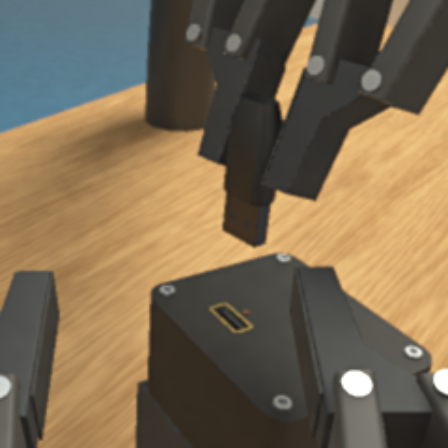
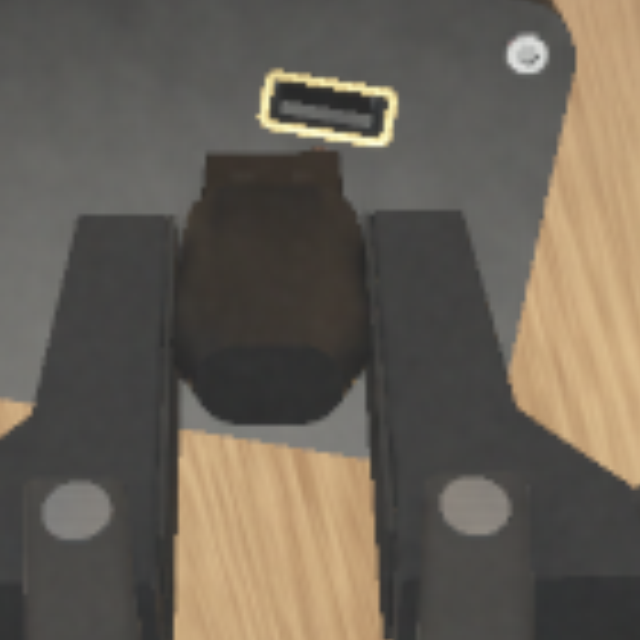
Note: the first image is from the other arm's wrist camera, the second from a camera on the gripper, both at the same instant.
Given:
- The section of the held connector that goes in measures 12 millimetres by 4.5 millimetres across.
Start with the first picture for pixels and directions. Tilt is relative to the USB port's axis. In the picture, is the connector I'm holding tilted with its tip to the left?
Yes

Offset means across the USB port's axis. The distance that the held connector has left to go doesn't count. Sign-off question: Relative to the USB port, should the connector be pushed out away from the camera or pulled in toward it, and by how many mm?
Out away from the camera, 6.8 mm

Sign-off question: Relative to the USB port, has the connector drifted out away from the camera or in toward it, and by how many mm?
In toward the camera, 6.8 mm

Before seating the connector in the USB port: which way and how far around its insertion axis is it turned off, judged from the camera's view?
counterclockwise 11°

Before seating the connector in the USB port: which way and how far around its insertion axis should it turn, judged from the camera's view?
clockwise 11°
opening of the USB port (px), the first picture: (230, 317)
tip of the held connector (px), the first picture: (243, 237)
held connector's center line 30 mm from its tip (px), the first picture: (256, 128)
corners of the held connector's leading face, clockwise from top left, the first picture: (221, 230), (233, 226), (266, 244), (254, 249)
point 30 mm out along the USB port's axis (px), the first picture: (238, 222)
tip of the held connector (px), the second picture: (273, 174)
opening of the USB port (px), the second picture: (328, 108)
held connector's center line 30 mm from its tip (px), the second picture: (270, 333)
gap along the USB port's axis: 29.3 mm
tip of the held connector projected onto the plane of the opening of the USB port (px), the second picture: (272, 73)
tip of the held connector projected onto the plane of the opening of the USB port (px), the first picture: (235, 332)
